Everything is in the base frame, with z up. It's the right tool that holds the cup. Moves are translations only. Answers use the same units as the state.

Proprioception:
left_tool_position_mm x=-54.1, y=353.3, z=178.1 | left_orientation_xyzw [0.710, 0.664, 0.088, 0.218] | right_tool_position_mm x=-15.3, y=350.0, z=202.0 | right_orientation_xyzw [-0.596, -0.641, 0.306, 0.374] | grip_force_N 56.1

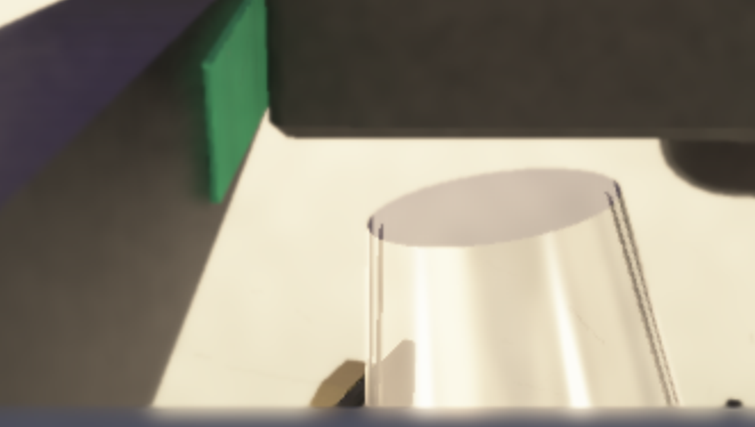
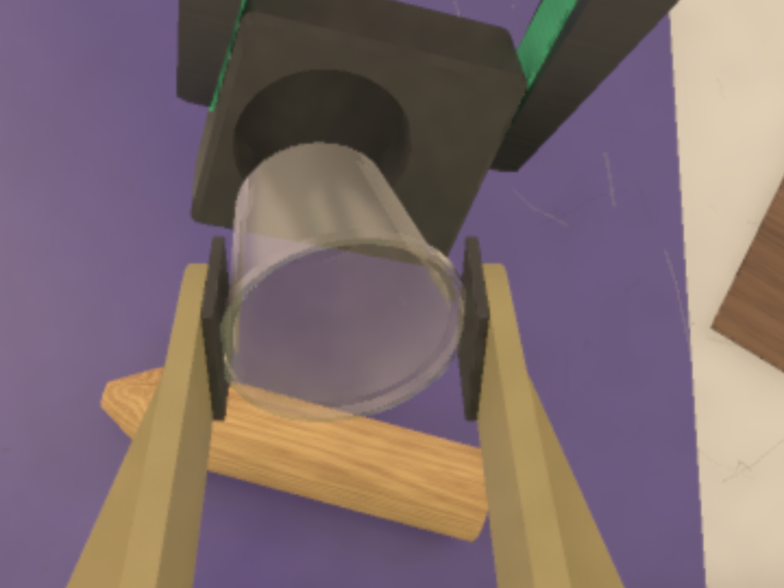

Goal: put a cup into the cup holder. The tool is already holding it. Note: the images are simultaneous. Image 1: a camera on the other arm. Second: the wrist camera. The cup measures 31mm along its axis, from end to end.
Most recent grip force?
56.1 N
